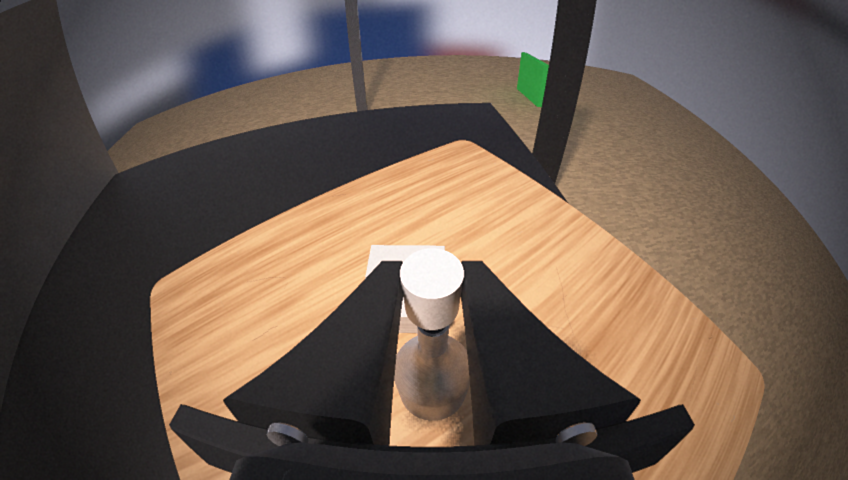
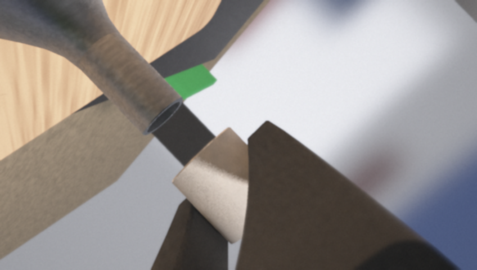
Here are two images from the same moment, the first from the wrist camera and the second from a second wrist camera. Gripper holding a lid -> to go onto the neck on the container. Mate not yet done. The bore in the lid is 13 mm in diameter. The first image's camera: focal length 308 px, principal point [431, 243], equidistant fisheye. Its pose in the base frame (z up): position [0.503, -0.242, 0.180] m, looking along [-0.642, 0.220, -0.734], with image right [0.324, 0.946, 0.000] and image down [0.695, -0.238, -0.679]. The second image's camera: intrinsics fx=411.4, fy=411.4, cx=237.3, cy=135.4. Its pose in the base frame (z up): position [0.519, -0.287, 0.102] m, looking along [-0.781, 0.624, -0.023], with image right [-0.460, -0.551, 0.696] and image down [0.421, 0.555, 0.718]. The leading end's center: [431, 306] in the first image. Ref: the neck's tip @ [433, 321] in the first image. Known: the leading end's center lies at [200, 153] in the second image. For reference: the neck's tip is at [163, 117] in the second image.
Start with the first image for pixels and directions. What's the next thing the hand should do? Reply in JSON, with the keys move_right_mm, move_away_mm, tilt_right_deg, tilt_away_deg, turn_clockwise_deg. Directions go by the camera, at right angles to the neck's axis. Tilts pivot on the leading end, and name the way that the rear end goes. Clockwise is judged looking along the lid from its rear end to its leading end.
{"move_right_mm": 0.4, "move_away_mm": 0.4, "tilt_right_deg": 0, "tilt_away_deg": 0, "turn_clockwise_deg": 0}
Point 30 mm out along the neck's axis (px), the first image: [433, 268]
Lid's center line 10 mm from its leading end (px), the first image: [431, 288]
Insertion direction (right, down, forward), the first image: [0.00, 0.68, 0.73]
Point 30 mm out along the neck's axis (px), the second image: [261, 218]
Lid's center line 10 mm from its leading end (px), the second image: [233, 187]
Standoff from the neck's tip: 11.1 mm
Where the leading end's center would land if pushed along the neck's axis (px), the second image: [164, 116]
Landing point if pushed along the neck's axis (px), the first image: [431, 322]
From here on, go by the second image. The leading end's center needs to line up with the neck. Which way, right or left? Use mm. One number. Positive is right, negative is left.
-0.2
